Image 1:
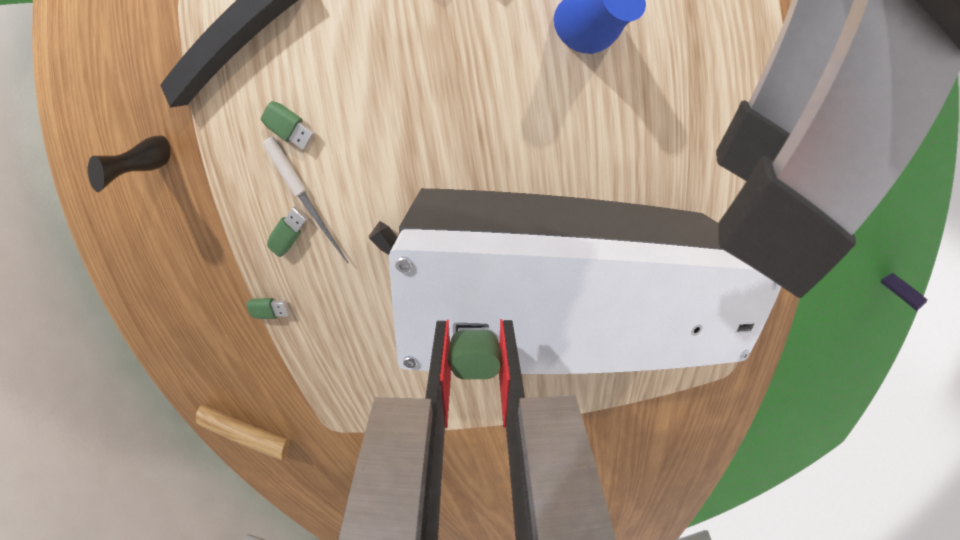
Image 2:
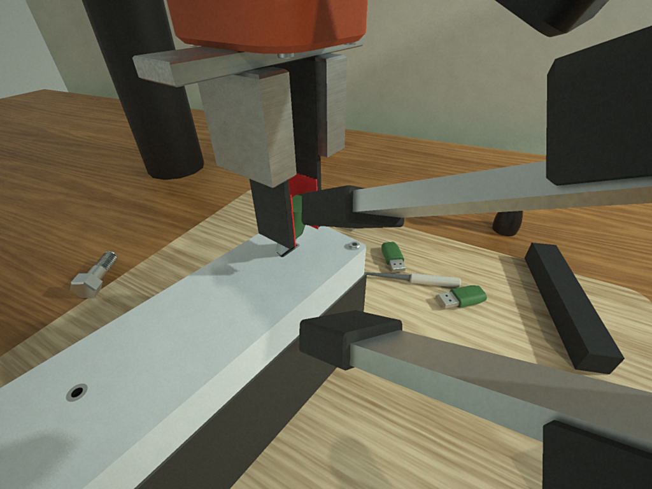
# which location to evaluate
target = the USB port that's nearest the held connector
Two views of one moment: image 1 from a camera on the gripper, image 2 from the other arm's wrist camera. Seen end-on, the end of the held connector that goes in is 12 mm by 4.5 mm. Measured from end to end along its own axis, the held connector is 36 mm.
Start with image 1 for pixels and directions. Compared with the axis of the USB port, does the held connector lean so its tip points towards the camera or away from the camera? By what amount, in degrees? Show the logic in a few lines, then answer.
Tip at (473, 333)
30 mm back along its center line: (475, 359)
If it were straight, that would be at (473, 388)
The difference has a component of 24.2 px towards the camera
At about 2.21 px/mm, that's 24.2 / 2.21 = 11.0 mm
Its tail end leans asin(11.0 / 30) = 22° that way, so its tip points away from the camera
Answer: 22° away

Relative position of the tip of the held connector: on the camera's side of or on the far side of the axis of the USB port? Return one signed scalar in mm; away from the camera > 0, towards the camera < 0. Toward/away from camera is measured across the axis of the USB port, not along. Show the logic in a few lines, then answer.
Image 1: tip at (473, 333), USB port at (470, 329)
Image 2: tip at (285, 247), USB port at (287, 248)
Let g be the gap along the axis, d the offset away from image 1's camera, and s the offset to the right in image 1
s ≈ 1.1 mm
In image 1 it looks 1.3 mm out along the axis: 0.6 g + 0.8 d - 0.01 s = 1.3
In image 2 it looks -1.0 mm across the axis (right is positive): -0.68 d - 0.73 s = -1.0
Solving: g = 1.8 mm, d = 0.3 mm
Answer: 0.3

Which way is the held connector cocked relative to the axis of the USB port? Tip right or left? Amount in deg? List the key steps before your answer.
Tip at (473, 333)
30 mm back along its center line: (475, 359)
If it were straight, that would be at (473, 388)
The difference has a component of 1.3 px right
At about 3.14 px/mm, that's 1.3 / 3.14 = 0.4 mm
Its tail end leans asin(0.4 / 30) = 1° that way, so its tip points left
Answer: 1° left
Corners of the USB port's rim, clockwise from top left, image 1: (455, 324), (486, 325), (485, 335), (455, 334)
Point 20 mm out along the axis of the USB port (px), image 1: (470, 363)
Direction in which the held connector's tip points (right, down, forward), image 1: [-0.03, -0.10, 0.99]
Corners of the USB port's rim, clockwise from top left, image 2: (276, 252), (292, 242), (298, 245), (282, 256)
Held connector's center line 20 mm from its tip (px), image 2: (292, 224)
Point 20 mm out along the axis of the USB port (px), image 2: (283, 219)
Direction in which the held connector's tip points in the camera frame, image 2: [-0.27, 0.60, 0.76]
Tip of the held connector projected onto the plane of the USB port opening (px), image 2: (285, 249)
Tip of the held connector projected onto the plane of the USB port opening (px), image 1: (473, 330)
